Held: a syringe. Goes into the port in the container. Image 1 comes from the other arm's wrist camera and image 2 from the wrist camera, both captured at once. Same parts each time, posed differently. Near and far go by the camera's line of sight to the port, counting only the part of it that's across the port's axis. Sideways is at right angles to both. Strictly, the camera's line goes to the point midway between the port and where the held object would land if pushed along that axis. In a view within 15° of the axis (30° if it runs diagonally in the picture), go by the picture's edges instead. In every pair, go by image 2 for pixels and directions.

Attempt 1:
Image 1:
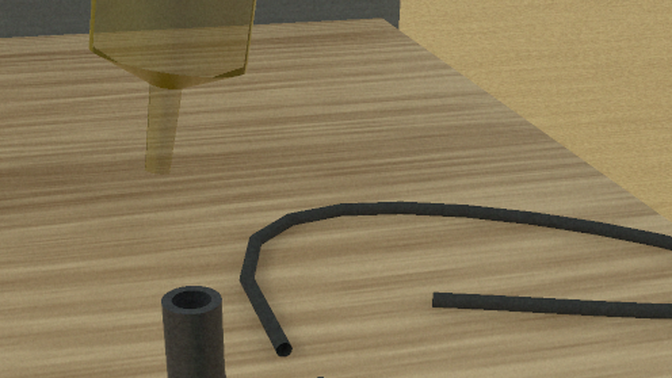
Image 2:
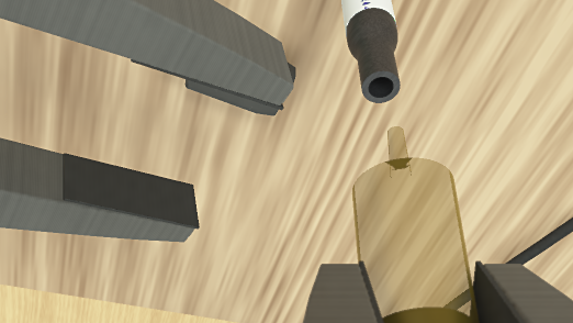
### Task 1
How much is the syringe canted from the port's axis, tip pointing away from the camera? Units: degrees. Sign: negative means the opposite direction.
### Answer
-11
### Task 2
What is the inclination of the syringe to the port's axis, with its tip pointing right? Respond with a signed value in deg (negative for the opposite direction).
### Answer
2
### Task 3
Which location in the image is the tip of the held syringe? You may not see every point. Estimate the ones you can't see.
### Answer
[395, 131]
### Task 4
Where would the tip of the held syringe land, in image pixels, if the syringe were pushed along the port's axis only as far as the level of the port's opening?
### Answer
[384, 74]
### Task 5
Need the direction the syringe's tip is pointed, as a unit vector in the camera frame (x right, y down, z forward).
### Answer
[-0.01, -0.86, 0.51]

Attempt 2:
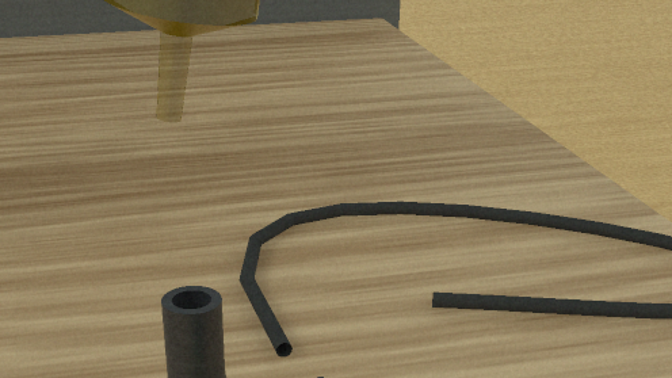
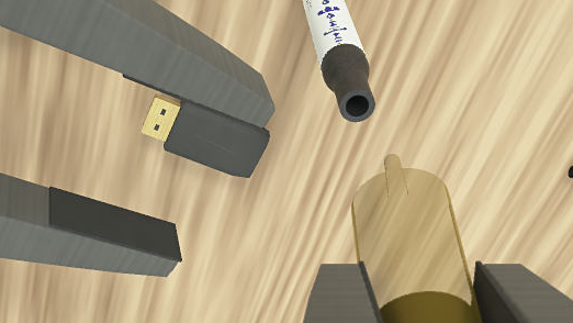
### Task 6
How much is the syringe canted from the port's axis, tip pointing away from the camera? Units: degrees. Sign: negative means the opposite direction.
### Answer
-7
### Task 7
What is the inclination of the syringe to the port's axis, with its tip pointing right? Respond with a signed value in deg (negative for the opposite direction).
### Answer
6
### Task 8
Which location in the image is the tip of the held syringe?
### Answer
[391, 159]
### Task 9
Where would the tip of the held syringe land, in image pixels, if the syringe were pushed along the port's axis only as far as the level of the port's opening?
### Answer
[371, 105]
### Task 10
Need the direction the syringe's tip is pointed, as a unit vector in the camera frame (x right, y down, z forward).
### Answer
[0.00, -0.73, 0.69]

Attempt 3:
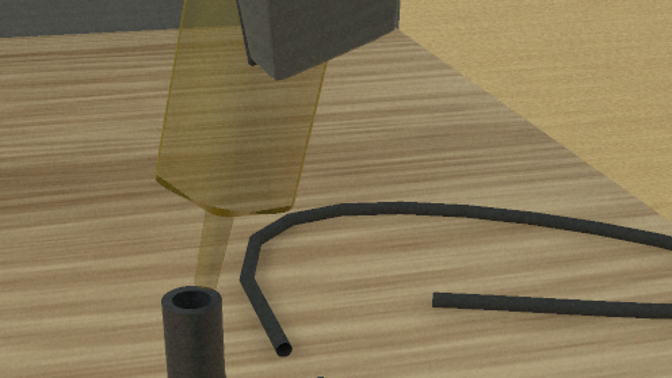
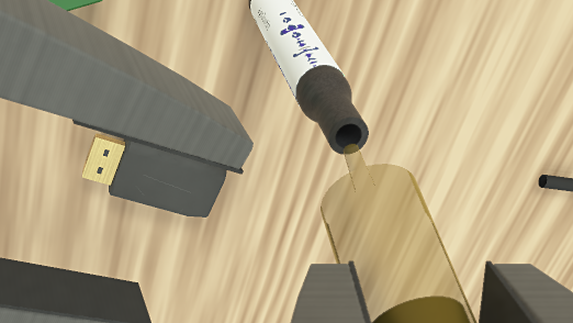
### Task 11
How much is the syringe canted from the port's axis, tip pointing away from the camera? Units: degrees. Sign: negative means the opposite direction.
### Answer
-13
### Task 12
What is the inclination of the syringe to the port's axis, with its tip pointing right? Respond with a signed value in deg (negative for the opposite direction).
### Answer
7
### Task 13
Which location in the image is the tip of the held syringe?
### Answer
[350, 149]
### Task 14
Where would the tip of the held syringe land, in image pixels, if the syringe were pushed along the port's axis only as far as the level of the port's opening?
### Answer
[348, 145]
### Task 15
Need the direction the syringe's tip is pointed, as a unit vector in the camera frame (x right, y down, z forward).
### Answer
[-0.18, -0.77, 0.61]

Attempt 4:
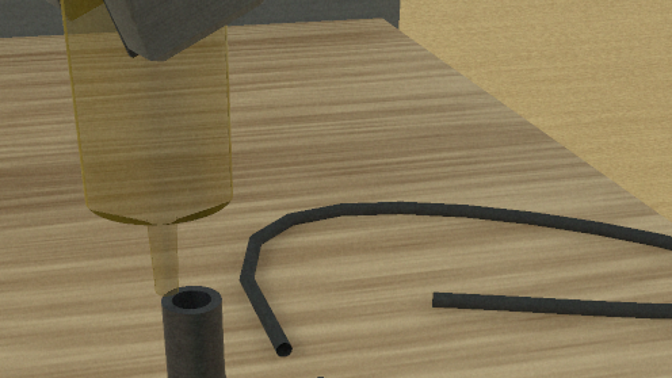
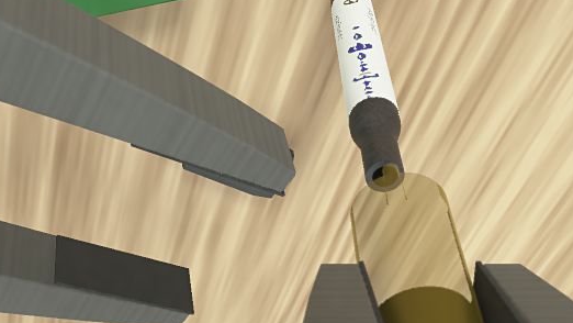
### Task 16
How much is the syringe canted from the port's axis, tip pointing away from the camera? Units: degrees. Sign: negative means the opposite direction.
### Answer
0
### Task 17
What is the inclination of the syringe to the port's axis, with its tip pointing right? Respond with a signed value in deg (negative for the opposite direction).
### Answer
0
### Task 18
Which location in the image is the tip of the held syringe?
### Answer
[390, 169]
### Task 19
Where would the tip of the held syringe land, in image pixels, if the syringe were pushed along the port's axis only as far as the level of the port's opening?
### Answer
[388, 163]
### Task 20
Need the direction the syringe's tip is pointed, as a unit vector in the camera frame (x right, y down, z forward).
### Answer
[0.00, -0.68, 0.74]
